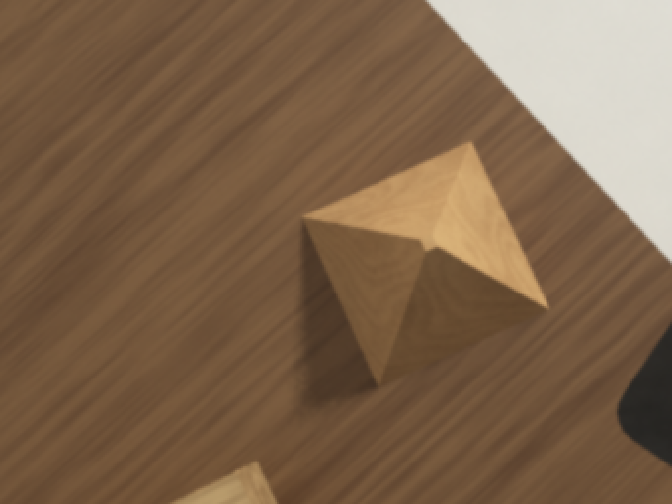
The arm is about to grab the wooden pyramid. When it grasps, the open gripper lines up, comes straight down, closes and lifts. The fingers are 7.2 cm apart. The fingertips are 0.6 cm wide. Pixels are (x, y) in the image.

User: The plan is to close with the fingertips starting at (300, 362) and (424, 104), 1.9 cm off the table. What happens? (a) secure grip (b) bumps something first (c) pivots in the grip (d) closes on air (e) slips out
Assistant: e
